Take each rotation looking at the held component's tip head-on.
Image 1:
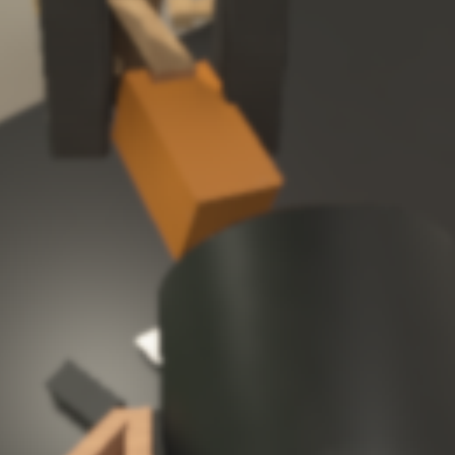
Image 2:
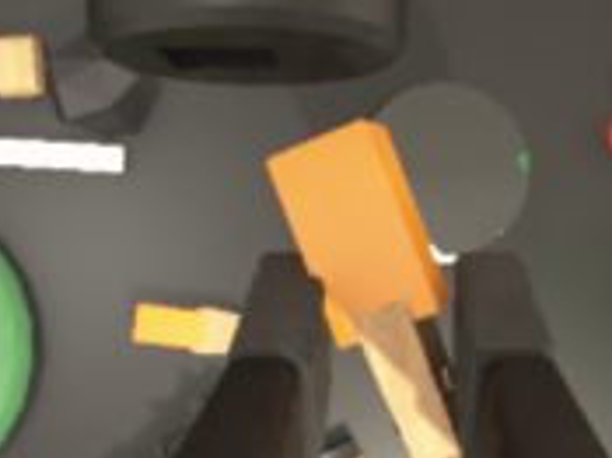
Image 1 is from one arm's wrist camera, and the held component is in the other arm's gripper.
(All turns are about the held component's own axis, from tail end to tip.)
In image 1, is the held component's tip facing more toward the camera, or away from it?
toward
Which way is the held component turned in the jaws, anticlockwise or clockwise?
clockwise
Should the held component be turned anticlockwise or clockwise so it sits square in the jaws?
anticlockwise
